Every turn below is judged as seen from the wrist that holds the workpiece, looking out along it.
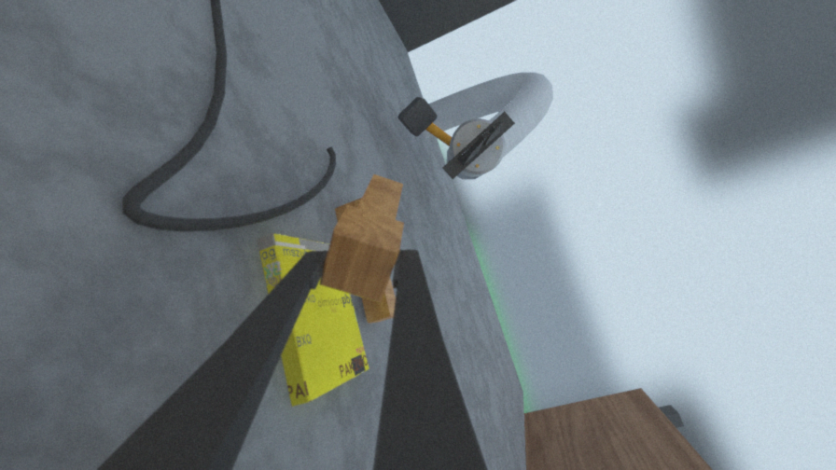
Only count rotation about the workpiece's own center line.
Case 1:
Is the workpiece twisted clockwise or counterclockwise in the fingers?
Clockwise
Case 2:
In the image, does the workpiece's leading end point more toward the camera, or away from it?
Away
